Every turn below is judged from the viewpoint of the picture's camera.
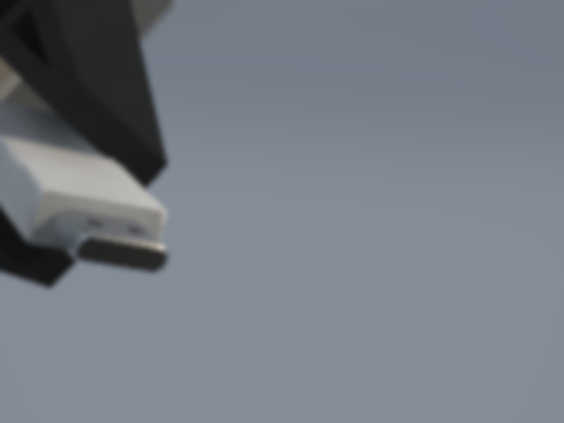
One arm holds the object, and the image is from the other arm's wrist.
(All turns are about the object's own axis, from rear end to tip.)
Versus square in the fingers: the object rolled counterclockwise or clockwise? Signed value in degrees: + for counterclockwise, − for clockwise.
+30

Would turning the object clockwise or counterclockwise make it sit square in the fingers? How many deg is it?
Clockwise, 30 deg
